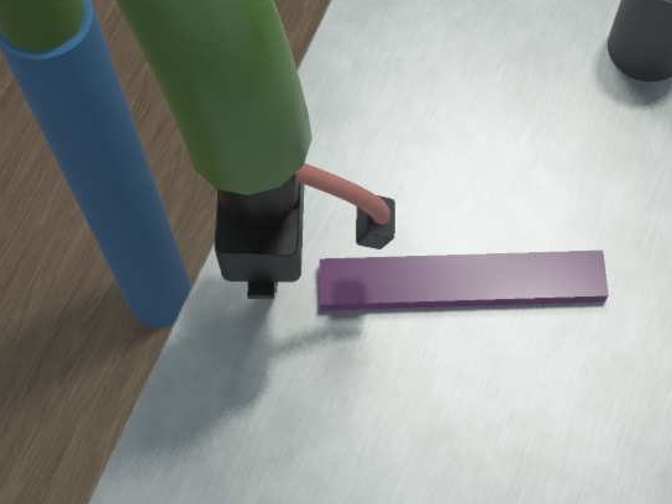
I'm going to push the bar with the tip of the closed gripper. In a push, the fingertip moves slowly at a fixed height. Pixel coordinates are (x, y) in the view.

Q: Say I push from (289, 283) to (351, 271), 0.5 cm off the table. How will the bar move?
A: It slides along with almost no turn.
